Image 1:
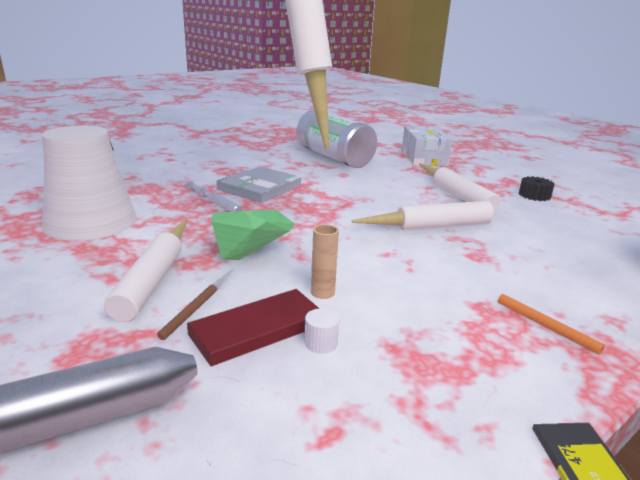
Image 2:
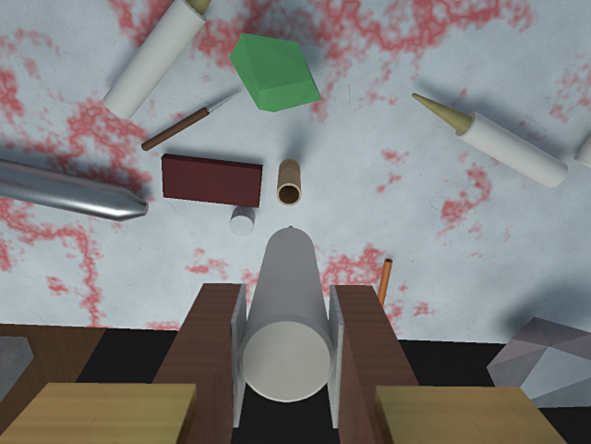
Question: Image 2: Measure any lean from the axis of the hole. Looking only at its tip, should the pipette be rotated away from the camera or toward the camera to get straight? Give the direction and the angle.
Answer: Toward the camera, 17°
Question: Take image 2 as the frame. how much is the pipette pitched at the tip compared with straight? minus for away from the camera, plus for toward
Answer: -17°
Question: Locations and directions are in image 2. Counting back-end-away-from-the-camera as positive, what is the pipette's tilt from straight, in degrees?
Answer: -17 degrees
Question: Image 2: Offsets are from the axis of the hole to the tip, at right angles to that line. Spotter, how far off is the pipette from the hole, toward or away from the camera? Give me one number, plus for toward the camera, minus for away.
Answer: +3.9 mm
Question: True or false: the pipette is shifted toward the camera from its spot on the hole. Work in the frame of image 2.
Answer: True
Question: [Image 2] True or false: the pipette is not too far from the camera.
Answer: True
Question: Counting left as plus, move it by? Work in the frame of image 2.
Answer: 1.3 mm
